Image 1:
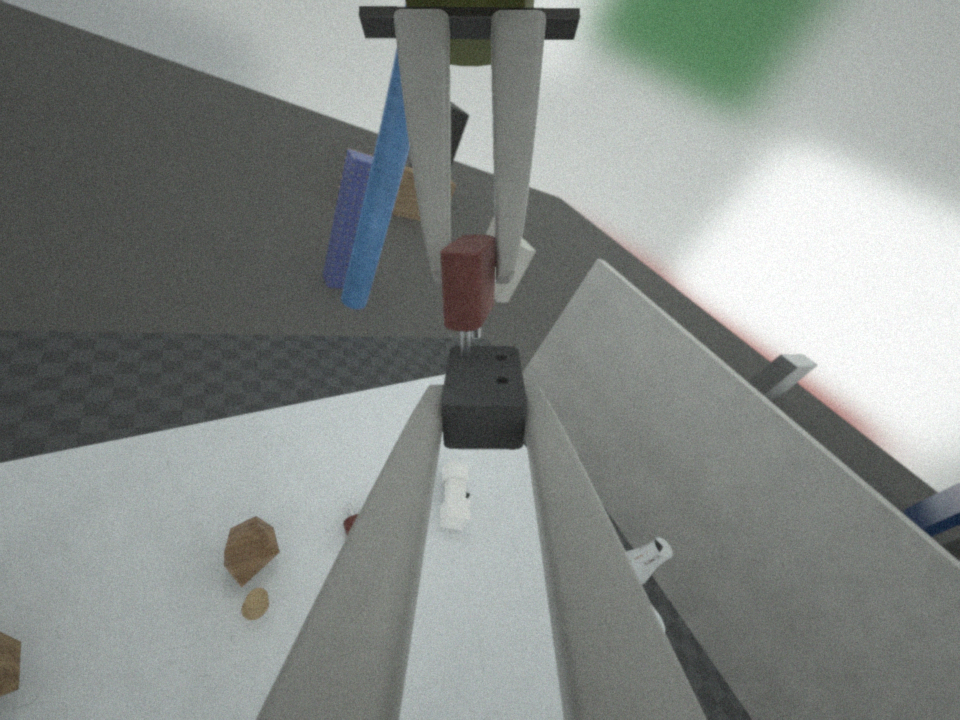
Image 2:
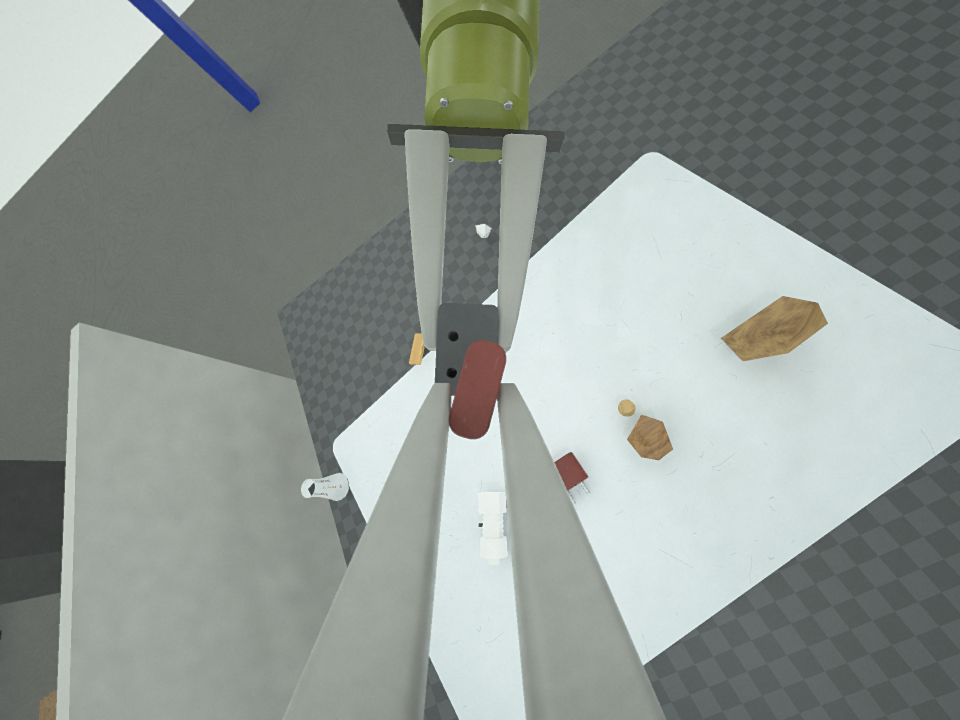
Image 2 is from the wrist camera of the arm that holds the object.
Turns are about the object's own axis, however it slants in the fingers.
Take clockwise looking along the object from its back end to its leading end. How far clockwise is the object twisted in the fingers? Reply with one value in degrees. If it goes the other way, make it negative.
15
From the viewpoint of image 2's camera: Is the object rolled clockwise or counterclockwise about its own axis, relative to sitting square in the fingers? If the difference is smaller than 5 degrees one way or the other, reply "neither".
Clockwise
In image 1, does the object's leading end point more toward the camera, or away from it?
Away
